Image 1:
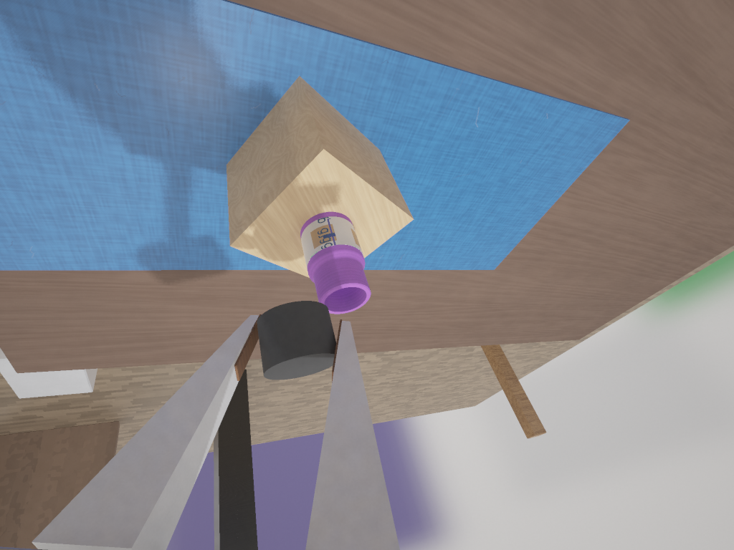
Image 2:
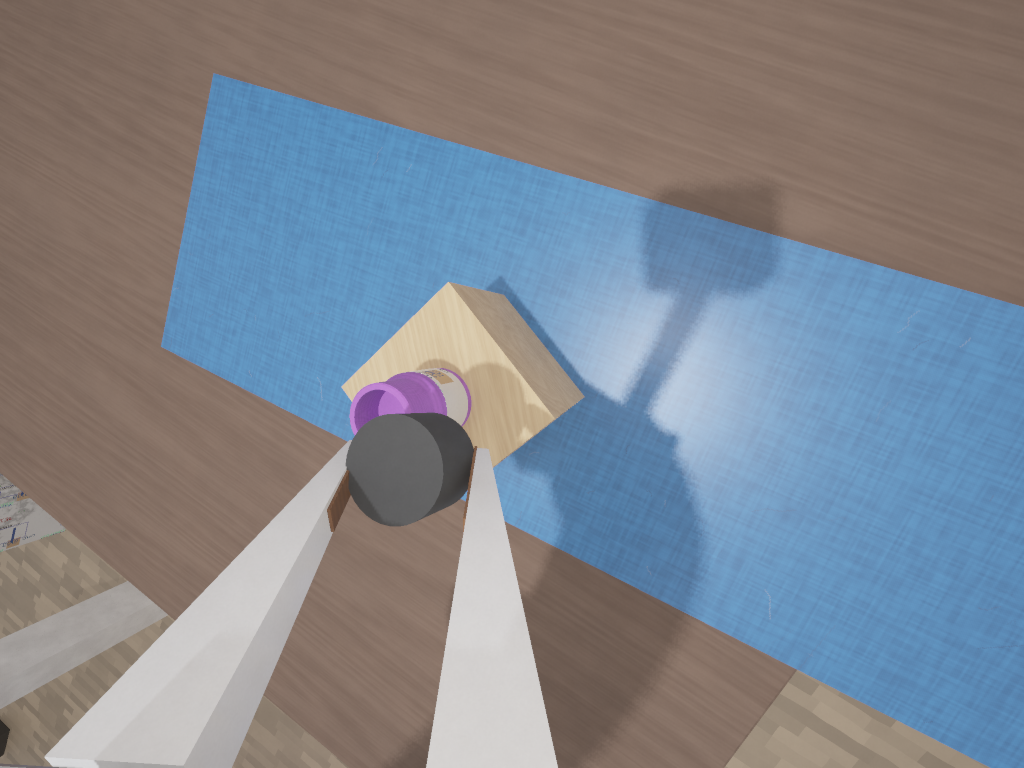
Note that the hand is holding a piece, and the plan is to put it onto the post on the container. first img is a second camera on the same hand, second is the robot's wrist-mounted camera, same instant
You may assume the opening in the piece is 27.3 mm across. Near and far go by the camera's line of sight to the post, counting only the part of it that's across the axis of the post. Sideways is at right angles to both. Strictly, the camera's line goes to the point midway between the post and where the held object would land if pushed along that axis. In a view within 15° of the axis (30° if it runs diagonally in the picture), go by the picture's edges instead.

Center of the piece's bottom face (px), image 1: (293, 316)
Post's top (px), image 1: (345, 300)
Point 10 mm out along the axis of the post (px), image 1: (350, 316)
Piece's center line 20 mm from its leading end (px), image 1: (301, 359)
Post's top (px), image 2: (379, 419)
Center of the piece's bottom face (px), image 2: (431, 460)
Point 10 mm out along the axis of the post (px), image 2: (363, 424)
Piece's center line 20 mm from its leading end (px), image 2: (399, 468)
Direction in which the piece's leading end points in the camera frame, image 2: [0.31, 0.04, 0.95]
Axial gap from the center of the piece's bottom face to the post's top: 9.1 mm
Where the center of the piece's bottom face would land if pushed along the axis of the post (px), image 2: (443, 454)
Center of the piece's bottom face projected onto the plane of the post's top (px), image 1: (290, 300)
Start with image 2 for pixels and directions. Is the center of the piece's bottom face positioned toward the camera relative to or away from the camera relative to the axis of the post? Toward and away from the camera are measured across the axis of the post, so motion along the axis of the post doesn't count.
Toward
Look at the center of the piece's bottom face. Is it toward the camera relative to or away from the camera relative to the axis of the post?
Toward
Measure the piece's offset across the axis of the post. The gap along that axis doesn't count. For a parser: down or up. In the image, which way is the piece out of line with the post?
down
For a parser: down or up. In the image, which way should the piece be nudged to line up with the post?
up
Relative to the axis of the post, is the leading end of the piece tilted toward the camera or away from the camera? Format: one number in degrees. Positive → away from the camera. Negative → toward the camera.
3
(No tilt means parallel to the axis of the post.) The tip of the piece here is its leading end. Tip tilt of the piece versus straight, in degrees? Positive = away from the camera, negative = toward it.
+3°
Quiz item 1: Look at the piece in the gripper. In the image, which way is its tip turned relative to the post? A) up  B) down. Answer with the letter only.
B
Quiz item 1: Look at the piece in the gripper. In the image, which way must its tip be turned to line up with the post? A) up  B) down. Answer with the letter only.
A
